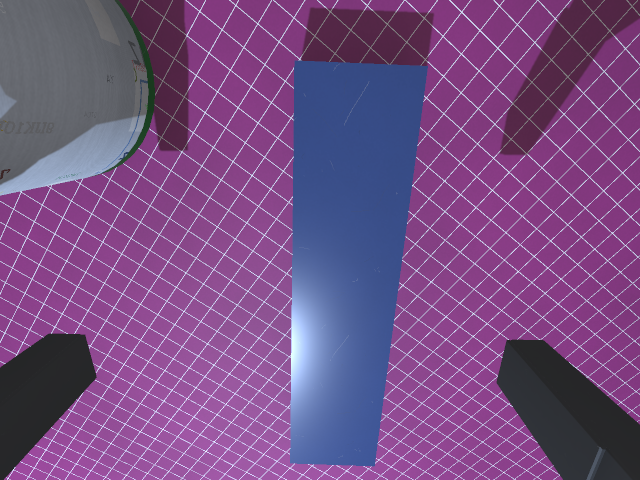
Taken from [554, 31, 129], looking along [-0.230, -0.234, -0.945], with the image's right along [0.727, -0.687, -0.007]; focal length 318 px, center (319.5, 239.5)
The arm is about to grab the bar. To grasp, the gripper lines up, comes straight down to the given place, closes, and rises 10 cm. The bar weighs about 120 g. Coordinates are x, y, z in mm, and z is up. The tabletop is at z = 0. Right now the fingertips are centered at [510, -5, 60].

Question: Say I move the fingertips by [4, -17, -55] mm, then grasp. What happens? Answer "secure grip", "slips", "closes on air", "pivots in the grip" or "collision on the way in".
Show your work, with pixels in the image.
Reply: Open fingertips: [217, 289] and [463, 292]
Their height above the table: 5 mm
Way in: clear.
The fingers overlap it by 14 mm from their tips.
Width at the pads: 40 mm
Once gripped, the pads press on it head-on.
Weight: about 120 g
Center of mass: [342, 297], 1 mm horizontally from the middle of where it's gripped
The pads can hold that.
Answer: secure grip
